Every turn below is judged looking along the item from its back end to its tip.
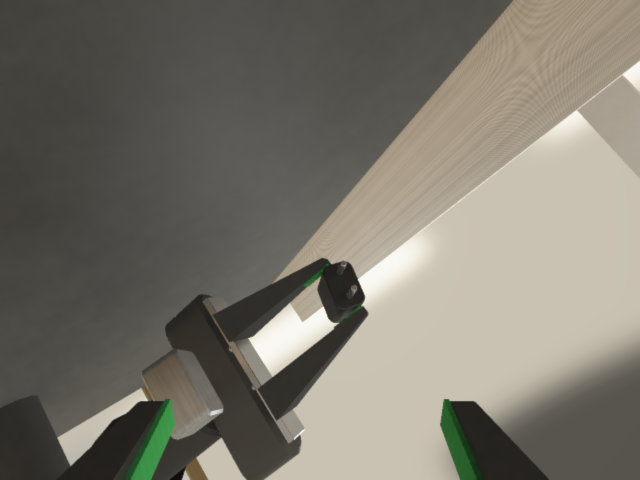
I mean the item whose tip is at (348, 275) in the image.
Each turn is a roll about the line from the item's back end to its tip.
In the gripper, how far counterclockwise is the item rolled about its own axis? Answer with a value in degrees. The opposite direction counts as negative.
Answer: +15.0
